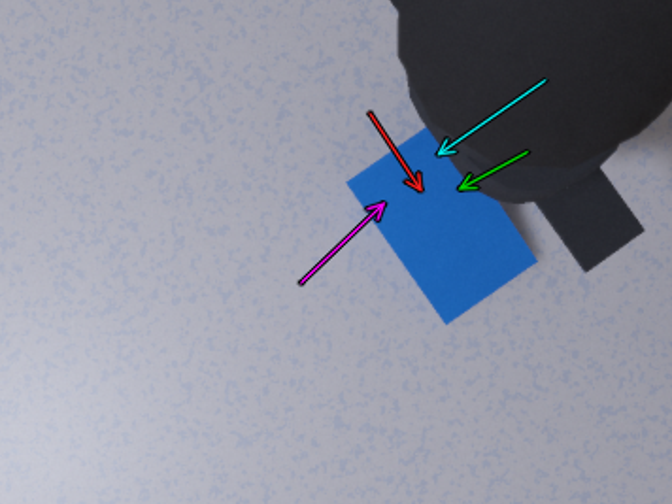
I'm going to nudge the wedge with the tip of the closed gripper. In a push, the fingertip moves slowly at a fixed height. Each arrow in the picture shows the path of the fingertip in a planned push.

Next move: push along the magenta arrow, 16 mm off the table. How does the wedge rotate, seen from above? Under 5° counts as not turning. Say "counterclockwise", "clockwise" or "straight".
clockwise
